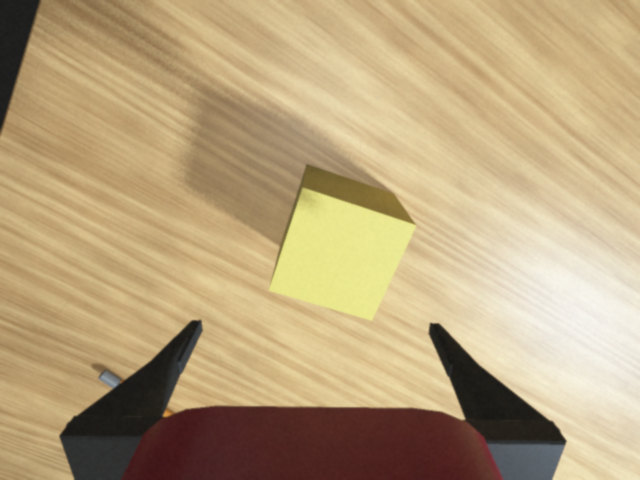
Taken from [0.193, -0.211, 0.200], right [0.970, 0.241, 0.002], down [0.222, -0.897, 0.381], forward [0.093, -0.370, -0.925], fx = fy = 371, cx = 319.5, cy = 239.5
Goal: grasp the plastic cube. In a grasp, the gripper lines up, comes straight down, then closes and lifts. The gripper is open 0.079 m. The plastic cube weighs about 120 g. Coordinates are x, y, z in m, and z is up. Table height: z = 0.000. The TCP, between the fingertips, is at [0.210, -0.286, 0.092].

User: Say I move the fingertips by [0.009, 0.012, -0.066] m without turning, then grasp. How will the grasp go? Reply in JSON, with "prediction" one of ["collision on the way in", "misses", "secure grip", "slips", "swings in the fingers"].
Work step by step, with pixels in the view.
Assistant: Open fingertips: [261, 231] and [417, 233]
Their height above the table: 0.026 m
Way in: clear.
The fingers overlap it by 0.026 m from their tips.
Width at the pads: 0.054 m
Once gripped, the pads press on it about 15° from head-on.
Weight: about 120 g
Center of mass: [337, 237], 0.005 m horizontally from the middle of where it's gripped
The pads can hold that.
Answer: {"prediction": "secure grip"}

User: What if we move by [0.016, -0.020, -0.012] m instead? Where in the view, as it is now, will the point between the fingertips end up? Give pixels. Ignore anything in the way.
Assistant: [342, 356]

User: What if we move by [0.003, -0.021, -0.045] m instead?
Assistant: [313, 306]

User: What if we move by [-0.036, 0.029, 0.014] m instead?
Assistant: [213, 246]

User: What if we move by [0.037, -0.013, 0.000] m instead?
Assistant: [405, 374]

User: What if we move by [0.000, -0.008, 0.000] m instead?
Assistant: [310, 344]

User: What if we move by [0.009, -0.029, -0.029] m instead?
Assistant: [321, 344]

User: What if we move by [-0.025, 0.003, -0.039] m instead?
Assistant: [261, 256]
